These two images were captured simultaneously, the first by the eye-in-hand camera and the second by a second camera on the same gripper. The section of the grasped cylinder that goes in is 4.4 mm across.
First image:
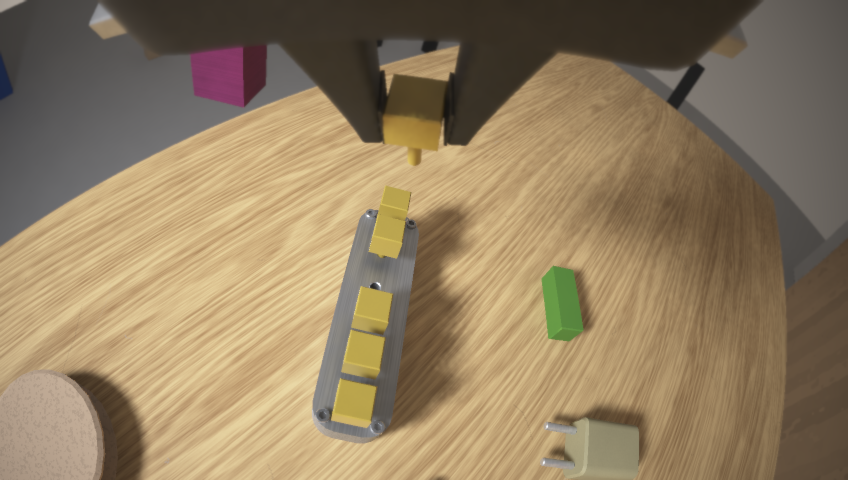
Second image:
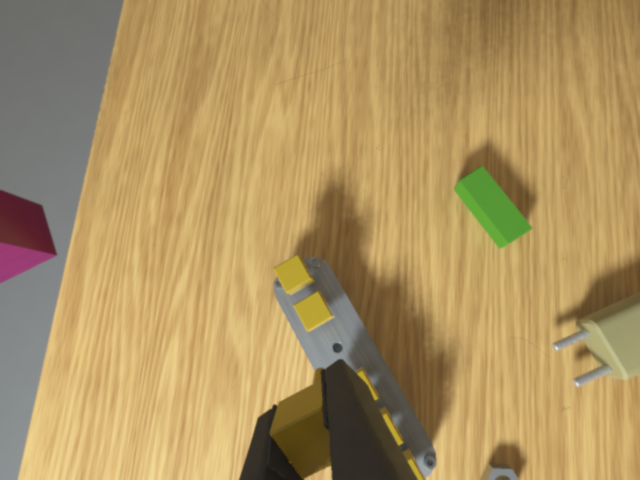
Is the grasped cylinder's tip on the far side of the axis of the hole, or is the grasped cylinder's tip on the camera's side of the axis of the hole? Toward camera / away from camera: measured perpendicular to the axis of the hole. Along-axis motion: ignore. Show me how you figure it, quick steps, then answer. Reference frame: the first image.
Leading end at (414, 159), hole at (375, 287)
Gap along the axis ≈ 86.0 mm
Pushed straight in, it lands at (372, 292)
Its miss has a component of 6.4 px towards the camera
Scale that way ≈ 1.74 px/mm
Offset = 6.4 / 1.74 = 3.7 mm
Final answer: camera's side
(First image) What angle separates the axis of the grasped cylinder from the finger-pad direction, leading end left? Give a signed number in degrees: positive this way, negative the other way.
0
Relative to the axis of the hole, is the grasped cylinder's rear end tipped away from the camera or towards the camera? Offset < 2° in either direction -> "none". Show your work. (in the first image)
If it were straight, the grasped cylinder would be seen about 51° from end-on
It's seen about 30° from end-on
Its rear end leans 51 - 30 = 21° towards the camera, so its leading end points away from the camera
Final answer: towards
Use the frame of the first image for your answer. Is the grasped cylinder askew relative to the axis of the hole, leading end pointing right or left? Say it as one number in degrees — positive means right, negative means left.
8
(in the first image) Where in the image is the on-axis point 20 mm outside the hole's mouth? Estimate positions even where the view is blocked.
(382, 264)
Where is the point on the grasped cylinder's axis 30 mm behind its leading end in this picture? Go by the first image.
(416, 101)
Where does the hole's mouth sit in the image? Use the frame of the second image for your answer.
(337, 347)
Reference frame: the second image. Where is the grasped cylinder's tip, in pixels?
(321, 373)
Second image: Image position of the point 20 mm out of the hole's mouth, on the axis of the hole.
(334, 349)
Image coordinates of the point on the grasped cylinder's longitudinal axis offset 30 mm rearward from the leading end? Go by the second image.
(312, 439)
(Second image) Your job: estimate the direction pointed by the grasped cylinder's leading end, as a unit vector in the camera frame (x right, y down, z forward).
[0.07, -0.19, 0.98]
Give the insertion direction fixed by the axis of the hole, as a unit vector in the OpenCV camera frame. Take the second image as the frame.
[0.11, 0.21, 0.97]
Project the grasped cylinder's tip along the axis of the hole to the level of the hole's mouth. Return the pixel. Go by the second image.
(339, 354)
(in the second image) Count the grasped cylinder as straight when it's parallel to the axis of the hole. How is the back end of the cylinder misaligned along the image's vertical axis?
Tilted down
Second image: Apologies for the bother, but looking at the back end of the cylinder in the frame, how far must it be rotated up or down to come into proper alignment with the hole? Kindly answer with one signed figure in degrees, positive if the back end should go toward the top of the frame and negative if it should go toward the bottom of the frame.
+23°
